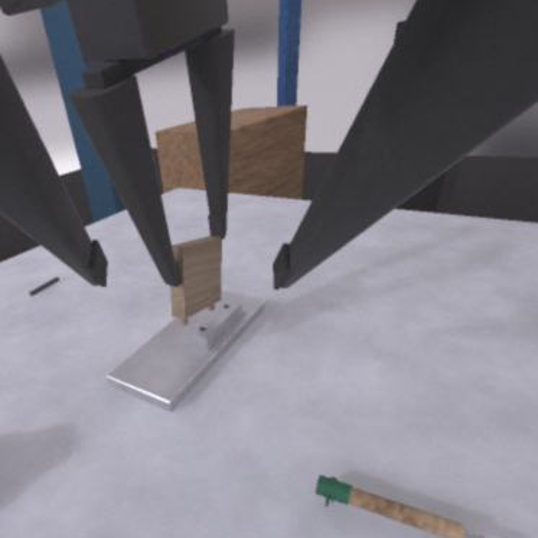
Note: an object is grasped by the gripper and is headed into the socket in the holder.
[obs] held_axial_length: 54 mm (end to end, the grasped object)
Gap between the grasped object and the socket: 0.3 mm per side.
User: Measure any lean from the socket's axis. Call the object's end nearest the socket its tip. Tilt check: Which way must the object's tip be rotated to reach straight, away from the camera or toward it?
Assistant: The tip must be rotated 13° away from the camera.

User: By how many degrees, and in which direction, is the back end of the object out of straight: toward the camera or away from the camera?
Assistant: 13°, away from the camera

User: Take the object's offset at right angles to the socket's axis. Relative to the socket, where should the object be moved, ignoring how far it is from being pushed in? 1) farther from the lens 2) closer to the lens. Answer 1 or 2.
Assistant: 1

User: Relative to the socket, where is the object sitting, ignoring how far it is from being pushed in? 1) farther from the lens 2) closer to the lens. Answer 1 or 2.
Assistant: 2

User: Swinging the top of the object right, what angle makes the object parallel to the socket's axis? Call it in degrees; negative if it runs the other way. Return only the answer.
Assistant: -4

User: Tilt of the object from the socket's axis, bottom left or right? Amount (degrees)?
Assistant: Left, 4 degrees

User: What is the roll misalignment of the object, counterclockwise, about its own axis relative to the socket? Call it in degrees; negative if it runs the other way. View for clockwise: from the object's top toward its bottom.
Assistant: +2

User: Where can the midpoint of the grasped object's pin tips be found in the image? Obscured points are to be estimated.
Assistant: (198,317)

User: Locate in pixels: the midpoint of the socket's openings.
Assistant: (215,317)

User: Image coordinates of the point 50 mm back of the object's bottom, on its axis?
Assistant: (196,246)
